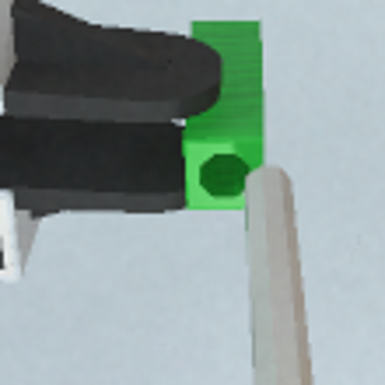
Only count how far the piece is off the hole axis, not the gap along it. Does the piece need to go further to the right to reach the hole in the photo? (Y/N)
N

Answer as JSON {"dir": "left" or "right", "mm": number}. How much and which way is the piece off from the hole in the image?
{"dir": "right", "mm": 6.4}

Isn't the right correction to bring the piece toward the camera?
Yes
